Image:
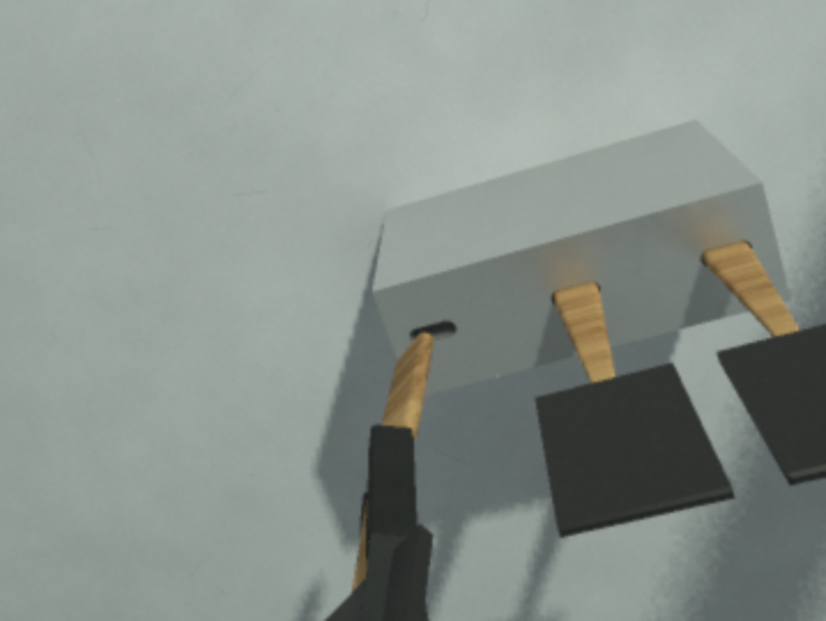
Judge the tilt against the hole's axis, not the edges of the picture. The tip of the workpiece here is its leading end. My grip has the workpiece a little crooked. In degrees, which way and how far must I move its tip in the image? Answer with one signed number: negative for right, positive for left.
4°

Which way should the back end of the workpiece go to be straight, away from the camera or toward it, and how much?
Away from the camera, 2 degrees.

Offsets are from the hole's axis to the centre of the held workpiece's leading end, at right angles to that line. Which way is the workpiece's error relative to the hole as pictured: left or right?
Left

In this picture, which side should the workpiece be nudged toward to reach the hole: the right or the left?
It should be nudged toward the right.

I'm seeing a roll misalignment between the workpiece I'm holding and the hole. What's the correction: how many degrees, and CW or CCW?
34° CW

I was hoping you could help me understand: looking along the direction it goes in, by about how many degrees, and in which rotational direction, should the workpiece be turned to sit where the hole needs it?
34° clockwise

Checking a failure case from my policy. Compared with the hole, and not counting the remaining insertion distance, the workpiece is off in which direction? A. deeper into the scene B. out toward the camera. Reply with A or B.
B

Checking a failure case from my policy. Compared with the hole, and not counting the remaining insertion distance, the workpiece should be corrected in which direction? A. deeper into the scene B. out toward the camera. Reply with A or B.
A

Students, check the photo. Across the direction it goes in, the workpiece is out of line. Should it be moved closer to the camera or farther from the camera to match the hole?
Farther

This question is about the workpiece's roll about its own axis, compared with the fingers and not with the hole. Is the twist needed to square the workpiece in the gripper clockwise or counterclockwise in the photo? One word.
counterclockwise

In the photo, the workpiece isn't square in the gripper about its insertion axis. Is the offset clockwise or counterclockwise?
Clockwise
